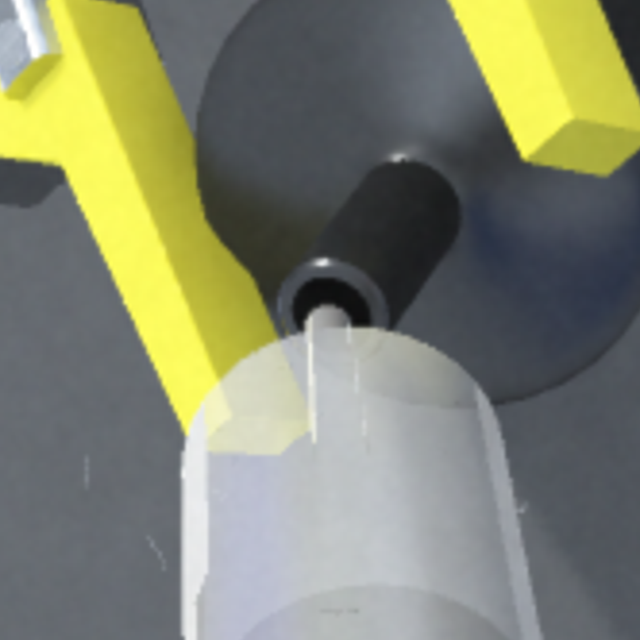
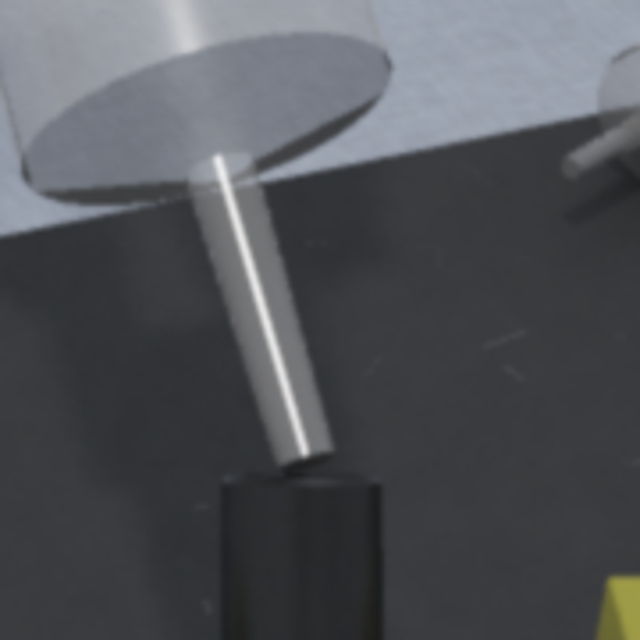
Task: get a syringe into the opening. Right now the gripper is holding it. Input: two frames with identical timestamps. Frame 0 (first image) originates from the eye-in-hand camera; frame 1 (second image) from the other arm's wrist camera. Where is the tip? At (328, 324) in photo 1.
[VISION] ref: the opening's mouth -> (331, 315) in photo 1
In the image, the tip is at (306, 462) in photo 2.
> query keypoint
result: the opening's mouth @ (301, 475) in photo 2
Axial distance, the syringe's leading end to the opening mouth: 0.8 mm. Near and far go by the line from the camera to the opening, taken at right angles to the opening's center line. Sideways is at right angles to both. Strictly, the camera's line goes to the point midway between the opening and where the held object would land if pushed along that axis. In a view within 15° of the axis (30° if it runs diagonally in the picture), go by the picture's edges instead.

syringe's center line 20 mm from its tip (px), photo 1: (341, 452)
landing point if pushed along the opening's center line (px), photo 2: (306, 475)
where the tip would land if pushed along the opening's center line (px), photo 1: (331, 320)
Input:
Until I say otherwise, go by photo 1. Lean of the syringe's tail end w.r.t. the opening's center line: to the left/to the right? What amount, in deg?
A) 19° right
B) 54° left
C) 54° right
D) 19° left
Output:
A
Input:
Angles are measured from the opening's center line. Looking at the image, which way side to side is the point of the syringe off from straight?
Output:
Left
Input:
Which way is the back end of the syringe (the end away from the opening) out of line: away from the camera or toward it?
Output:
Toward it
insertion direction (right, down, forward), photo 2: [0.00, 1.00, -0.01]
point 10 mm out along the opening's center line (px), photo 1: (289, 372)
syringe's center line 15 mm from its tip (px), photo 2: (239, 234)
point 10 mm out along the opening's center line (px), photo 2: (301, 308)
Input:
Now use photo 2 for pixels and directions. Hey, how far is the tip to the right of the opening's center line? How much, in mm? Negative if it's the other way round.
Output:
0.3
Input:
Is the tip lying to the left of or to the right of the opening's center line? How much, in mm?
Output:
0.3 mm right
